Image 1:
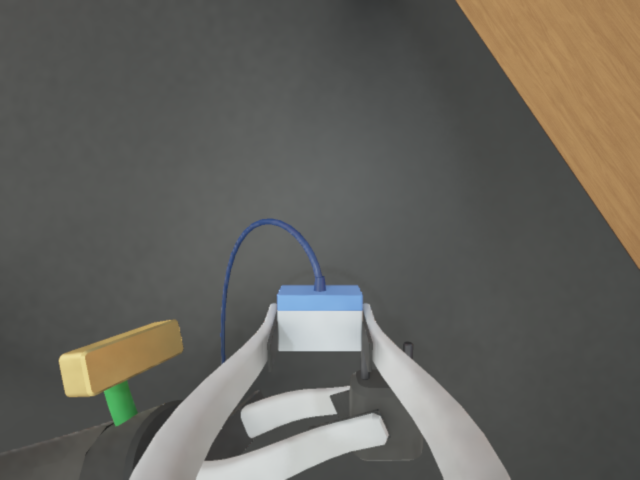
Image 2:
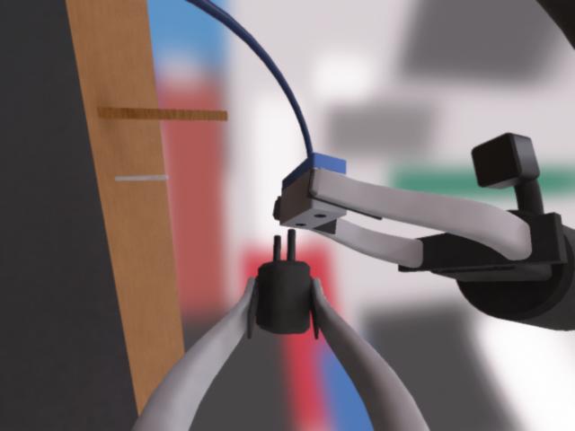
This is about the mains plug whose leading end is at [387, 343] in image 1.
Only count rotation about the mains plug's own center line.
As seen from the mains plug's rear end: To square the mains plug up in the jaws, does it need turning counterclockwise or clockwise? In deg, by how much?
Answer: Counterclockwise, 24 deg
